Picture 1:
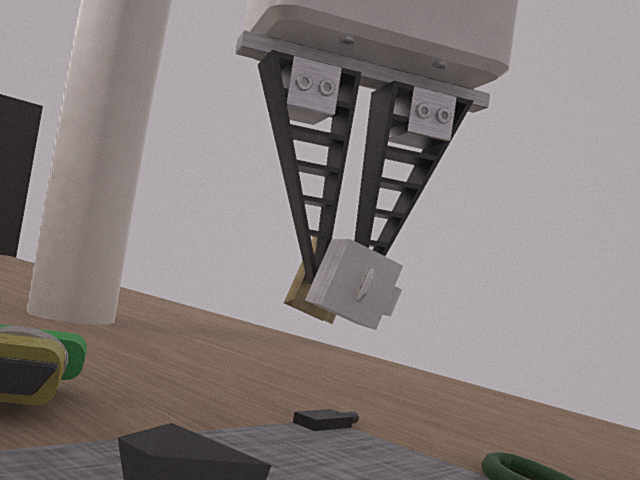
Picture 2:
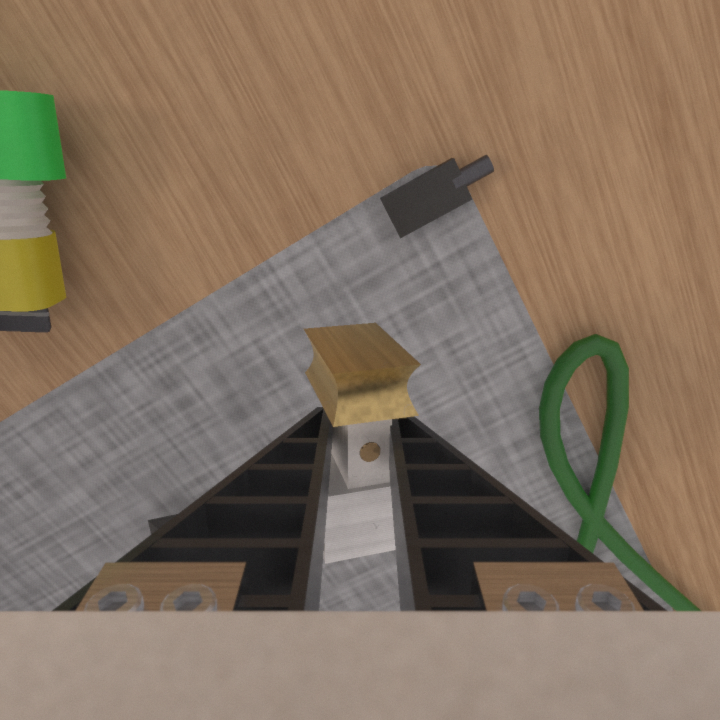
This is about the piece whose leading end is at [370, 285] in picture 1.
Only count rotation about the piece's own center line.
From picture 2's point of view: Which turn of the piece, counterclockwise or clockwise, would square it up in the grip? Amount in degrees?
16.1° clockwise
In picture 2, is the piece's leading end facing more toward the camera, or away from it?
away
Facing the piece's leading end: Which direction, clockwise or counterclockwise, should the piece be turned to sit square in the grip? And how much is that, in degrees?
16.1° counterclockwise
